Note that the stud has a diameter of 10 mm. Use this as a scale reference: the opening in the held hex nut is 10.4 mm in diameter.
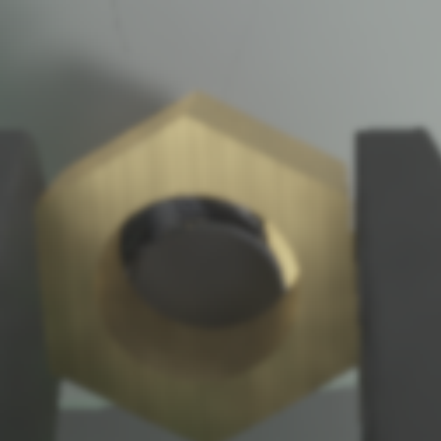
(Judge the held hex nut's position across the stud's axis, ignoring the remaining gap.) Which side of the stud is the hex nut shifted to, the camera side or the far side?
The camera side, 3.8 mm.

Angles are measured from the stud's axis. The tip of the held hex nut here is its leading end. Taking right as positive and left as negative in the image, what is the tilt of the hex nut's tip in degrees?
9°
